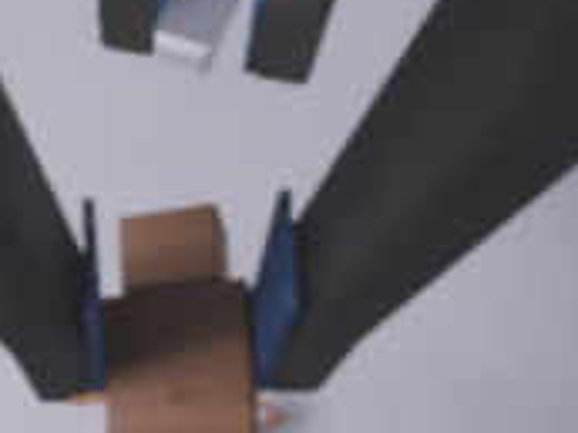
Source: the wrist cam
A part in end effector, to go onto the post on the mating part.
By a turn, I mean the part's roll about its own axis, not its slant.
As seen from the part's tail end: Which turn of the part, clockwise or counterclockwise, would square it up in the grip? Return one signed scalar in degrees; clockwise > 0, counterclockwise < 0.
14
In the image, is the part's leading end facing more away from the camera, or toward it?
Away
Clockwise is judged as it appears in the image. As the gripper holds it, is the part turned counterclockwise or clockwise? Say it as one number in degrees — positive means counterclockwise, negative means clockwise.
14
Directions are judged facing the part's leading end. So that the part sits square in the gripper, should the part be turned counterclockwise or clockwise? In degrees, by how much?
Counterclockwise, 14°
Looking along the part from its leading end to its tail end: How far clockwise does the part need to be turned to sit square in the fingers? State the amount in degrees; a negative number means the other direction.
-14
